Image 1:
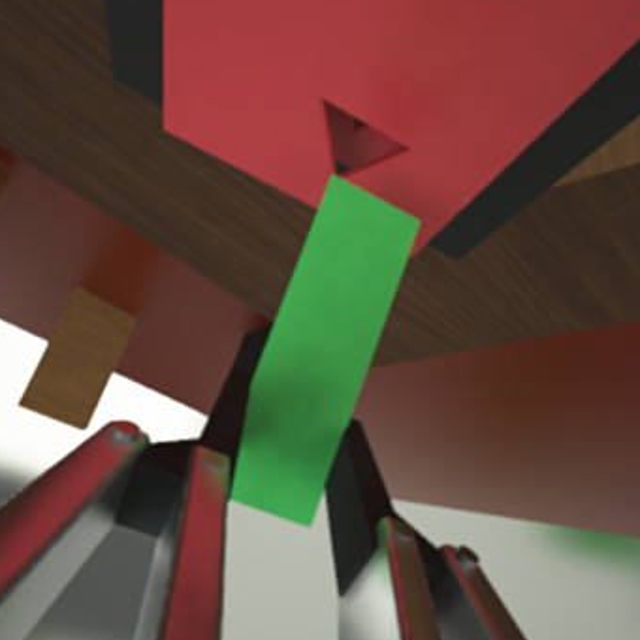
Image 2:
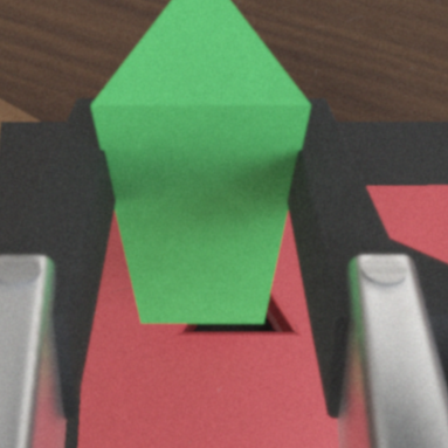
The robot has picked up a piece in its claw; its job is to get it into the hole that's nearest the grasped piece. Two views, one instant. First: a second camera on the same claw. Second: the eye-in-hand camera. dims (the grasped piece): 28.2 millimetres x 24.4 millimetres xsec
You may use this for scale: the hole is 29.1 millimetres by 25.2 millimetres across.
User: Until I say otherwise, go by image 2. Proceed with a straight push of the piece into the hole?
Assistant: No. Swing the piece's back end 7° toward the bottom of the picture, pivoting on its tip. Move the piece 9.4 mm to the right and 2.2 mm toward the top of the picture. Then guide it straight in.

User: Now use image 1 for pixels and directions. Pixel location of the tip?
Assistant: (366, 212)

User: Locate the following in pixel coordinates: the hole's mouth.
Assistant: (354, 148)

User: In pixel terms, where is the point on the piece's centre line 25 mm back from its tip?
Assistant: (337, 288)

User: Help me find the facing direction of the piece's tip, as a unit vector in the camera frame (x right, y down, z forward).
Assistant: [0.35, -0.93, 0.10]

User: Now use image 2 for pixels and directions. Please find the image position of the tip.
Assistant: (202, 289)

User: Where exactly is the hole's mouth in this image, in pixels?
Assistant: (238, 298)

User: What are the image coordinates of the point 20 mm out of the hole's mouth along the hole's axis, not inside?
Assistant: (242, 281)

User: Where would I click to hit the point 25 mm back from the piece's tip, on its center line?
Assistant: (202, 248)

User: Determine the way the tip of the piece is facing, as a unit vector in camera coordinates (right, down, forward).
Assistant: [0.00, 0.49, 0.87]

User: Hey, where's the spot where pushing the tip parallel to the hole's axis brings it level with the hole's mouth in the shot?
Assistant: (202, 307)

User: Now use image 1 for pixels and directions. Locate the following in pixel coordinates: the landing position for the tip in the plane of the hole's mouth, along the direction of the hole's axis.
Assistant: (384, 158)

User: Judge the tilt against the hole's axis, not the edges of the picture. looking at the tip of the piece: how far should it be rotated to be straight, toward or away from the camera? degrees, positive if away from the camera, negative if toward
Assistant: +7°

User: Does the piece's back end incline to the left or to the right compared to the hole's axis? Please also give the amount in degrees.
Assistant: 1° left
